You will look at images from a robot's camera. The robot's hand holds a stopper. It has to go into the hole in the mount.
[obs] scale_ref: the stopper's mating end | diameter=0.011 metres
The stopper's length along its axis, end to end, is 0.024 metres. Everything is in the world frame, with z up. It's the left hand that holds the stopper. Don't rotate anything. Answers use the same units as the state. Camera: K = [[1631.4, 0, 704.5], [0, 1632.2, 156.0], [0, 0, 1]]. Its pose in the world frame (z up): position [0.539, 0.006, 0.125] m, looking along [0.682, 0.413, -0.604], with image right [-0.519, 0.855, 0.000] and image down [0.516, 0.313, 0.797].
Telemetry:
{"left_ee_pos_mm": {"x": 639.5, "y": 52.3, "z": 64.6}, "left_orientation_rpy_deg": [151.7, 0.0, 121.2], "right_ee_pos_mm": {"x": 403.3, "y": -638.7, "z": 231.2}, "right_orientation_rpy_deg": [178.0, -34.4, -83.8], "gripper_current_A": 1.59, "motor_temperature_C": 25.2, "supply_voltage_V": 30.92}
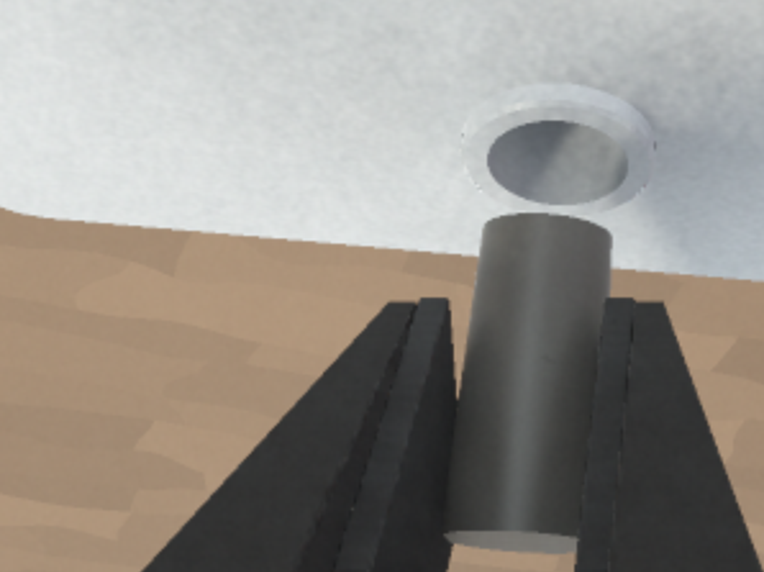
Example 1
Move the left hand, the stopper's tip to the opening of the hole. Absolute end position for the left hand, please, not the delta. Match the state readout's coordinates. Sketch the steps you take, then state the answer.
Now at {"x": 639.5, "y": 52.3, "z": 64.6}
Move by {"x": 4.1, "y": 2.3, "z": -10.3}
x: 639.5 + 4.1 = 643.6
y: 52.3 + 2.3 = 54.6
z: 64.6 - 10.3 = 54.3
Answer: {"x": 643.6, "y": 54.6, "z": 54.3}
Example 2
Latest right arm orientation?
[178.0, -34.4, -83.8]
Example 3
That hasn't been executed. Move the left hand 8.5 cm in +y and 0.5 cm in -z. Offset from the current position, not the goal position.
{"x": 0.0, "y": 85.0, "z": -5.0}
